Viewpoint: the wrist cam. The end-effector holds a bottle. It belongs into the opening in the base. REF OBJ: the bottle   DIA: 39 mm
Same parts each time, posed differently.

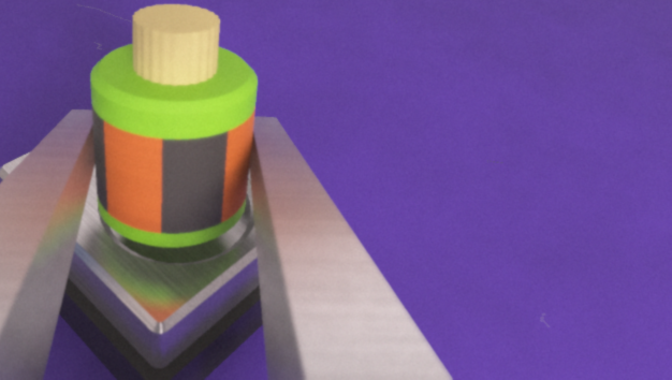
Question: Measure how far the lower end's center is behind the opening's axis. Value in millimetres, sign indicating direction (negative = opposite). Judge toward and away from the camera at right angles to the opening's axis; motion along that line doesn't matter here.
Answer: -6.2
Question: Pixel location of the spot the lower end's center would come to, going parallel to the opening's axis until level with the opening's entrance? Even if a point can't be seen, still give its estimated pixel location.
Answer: (172, 215)

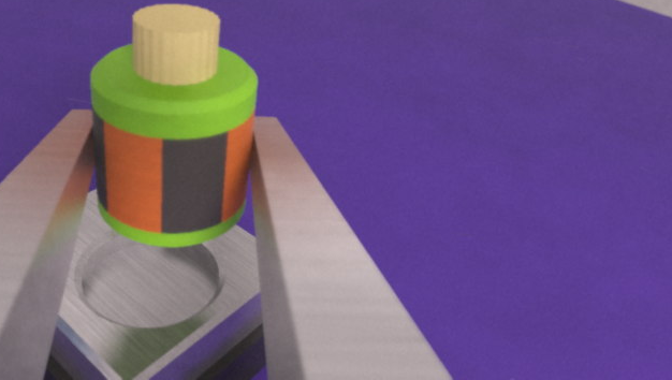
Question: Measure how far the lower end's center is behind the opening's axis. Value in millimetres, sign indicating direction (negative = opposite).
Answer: -5.8
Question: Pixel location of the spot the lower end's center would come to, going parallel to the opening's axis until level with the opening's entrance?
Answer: (170, 282)

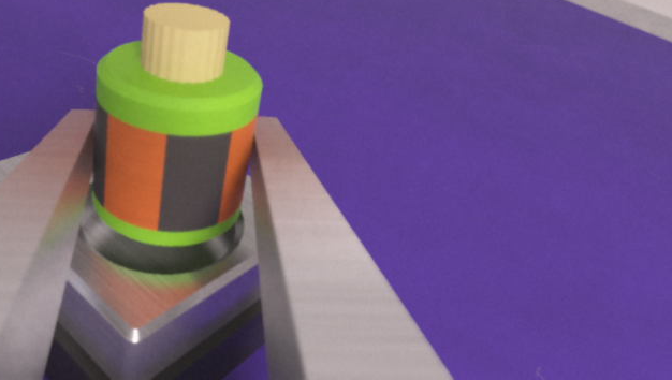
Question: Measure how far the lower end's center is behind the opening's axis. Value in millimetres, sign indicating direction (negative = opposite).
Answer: 2.0
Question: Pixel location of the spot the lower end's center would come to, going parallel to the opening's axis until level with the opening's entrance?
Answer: (166, 209)

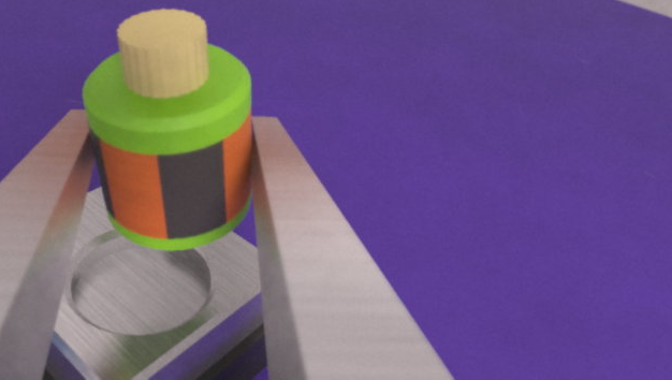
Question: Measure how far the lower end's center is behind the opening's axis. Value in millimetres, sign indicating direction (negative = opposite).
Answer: -1.3
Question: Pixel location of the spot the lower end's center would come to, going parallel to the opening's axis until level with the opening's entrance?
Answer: (177, 276)

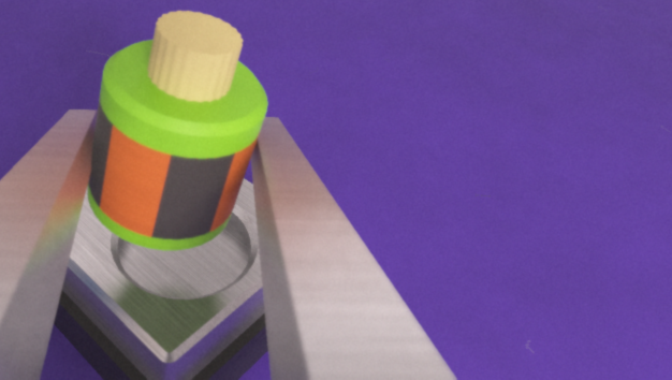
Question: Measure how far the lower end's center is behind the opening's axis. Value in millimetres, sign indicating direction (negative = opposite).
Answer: -7.5
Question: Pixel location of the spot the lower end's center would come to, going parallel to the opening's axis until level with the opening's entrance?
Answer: (160, 257)

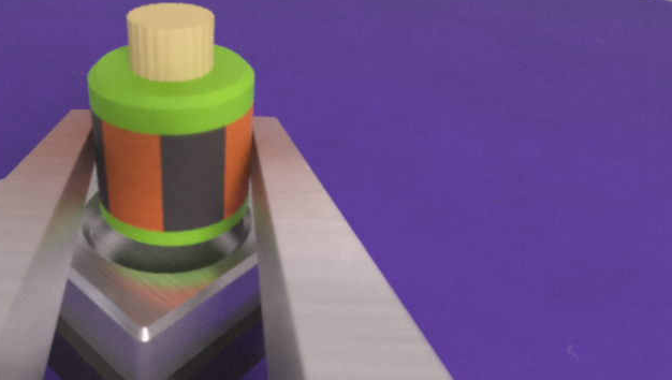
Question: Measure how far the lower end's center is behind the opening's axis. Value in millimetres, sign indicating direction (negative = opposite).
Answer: 1.6
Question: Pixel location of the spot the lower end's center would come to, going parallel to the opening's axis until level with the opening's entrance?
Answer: (175, 211)

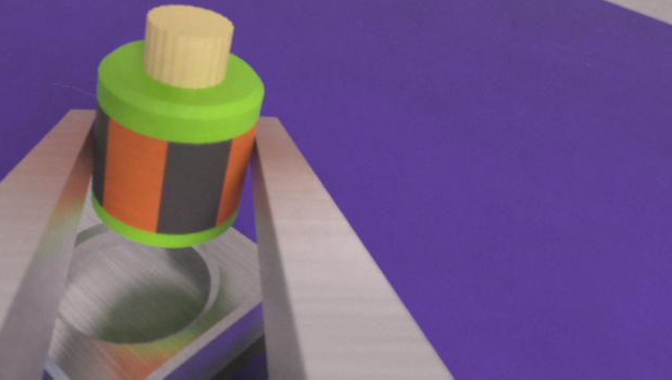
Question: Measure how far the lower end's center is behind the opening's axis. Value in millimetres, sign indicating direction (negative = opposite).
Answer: 11.6
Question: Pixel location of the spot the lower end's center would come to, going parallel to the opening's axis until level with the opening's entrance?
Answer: (162, 244)

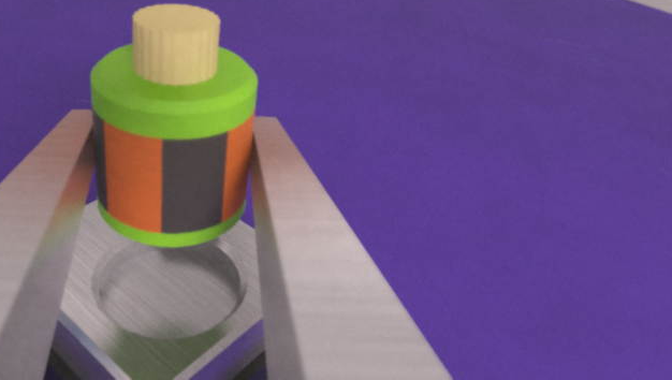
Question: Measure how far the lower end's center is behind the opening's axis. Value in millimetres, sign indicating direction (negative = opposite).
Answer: 0.0
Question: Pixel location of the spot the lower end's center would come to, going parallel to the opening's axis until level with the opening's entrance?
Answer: (170, 275)
